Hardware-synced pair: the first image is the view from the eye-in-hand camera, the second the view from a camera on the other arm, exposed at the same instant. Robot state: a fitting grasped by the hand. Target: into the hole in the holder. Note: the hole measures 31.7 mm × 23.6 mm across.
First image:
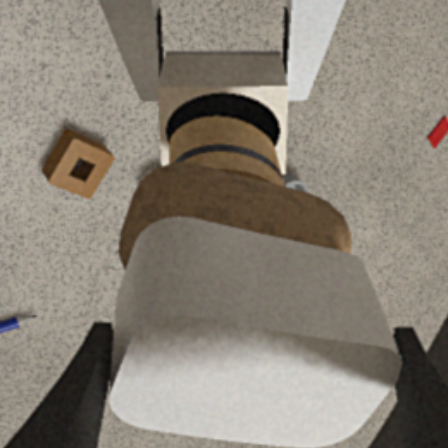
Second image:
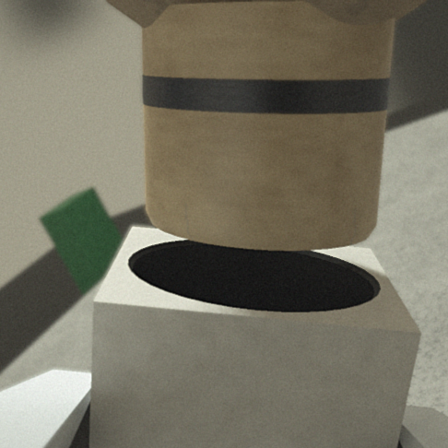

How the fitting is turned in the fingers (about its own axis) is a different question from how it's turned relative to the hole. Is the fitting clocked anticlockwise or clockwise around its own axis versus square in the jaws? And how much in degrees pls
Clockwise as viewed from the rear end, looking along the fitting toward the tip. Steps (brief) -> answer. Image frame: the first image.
Across its tip, its midline runs from x=173, y=138 to x=271, y=164
Square in the fingers, that would run from x=171, y=154 to x=274, y=149
So it's rolled about 20° clockwise
Final answer: Clockwise, 20°
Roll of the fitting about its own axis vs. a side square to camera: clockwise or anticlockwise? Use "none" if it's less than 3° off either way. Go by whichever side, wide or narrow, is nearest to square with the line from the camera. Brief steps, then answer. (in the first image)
Across its tip, its midline runs from x=173, y=138 to x=271, y=164
Square to the camera, that would run from x=171, y=159 to x=274, y=145
So it's rolled about 26° clockwise
Final answer: Clockwise
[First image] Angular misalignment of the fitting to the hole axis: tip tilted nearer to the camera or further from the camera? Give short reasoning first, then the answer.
Tip at x=223, y=152
50 mm back along its center line: x=240, y=272
If it were straight, that would be at x=222, y=266
The difference has a component of 5.8 px further from the camera
At about 3.52 px/mm, that's 5.8 / 3.52 = 1.6 mm
Its rear end leans asin(1.6 / 50) = 2° that way, so its tip points nearer to the camera
Final answer: Nearer
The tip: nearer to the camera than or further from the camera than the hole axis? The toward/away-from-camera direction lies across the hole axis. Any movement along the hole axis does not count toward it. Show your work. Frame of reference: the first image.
The first image: tip at x=223, y=152, hole at x=223, y=132
The second image: tip at x=256, y=224, hole at x=252, y=270
Let g be the gap along the axis, d the offset away from the first image's camera, and s the offset to the right in the first image
s ≈ 0.1 mm
In the first image it looks 5.6 mm out along the axis: 0.47 g + 0.88 d = 5.6
In the second image it looks 6.2 mm out along the axis: 0.93 g + 0.36 d - 0.02 s = 6.2
Solving: g = 5.3 mm, d = 3.5 mm
Final answer: Further
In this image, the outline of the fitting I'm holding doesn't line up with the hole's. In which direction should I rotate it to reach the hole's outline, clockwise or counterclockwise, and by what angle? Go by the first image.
Counterclockwise, 20°.
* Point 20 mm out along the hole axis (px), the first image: x=222, y=168
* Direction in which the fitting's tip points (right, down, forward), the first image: [-0.09, -0.44, 0.90]
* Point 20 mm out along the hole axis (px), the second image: x=270, y=117
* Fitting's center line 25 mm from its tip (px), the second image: x=262, y=26
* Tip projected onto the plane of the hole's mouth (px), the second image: x=252, y=261
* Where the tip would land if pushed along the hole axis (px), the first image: x=223, y=143
